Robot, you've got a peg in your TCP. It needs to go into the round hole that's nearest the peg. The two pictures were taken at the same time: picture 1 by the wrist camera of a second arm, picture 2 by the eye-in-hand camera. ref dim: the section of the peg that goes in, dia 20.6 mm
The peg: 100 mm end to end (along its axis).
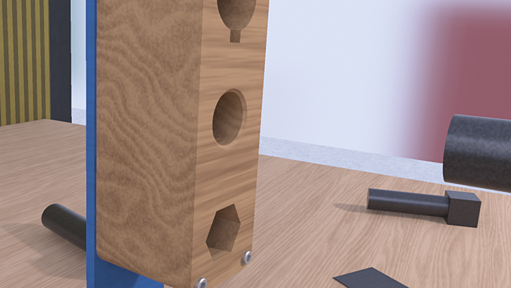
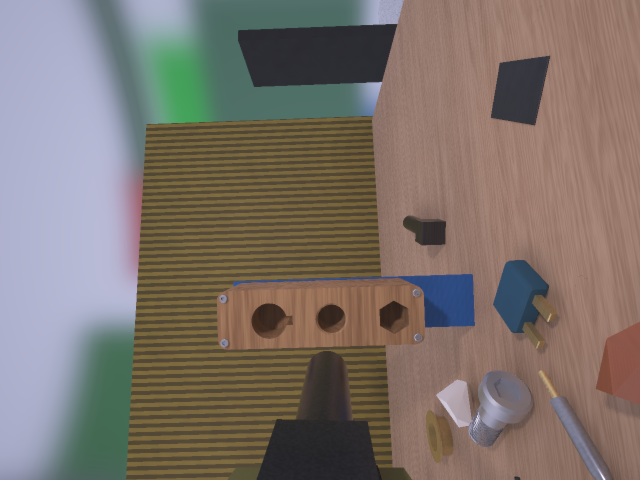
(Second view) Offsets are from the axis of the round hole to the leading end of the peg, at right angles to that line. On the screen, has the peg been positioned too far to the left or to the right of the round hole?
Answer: It has been positioned too far to the left.

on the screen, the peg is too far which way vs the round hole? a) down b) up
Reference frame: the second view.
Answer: a

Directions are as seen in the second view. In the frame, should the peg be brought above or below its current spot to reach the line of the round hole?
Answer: Above

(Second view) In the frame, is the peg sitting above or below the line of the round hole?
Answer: Below

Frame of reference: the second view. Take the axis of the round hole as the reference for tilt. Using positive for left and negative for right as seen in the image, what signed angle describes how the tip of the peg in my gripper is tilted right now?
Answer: -2°

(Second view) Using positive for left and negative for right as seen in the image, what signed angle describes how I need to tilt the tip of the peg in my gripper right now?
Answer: 2°
